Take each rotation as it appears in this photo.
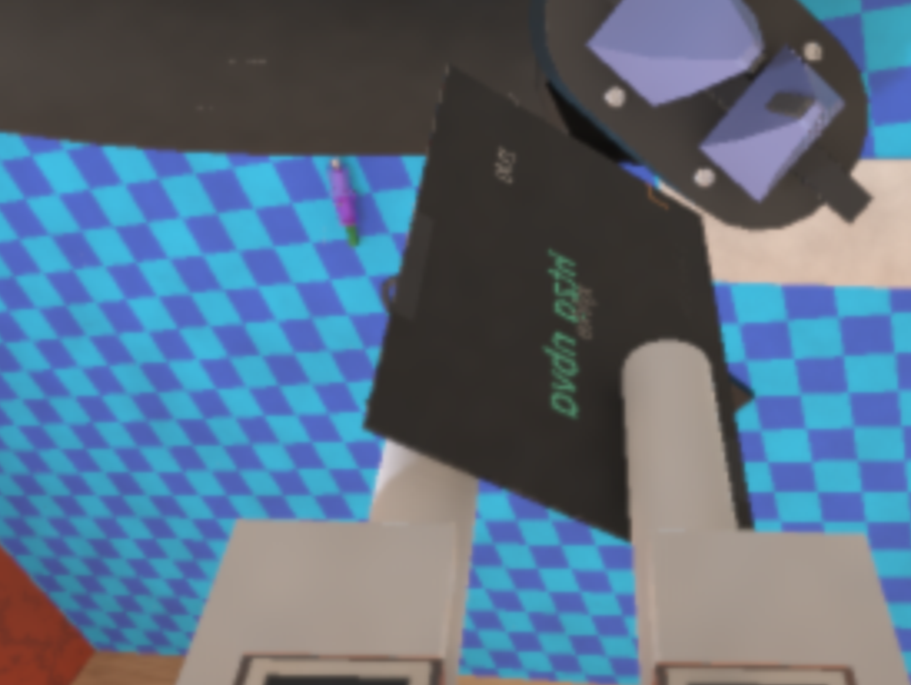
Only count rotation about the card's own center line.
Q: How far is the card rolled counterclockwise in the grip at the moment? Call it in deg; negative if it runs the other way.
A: -32
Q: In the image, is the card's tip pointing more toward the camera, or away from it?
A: Away
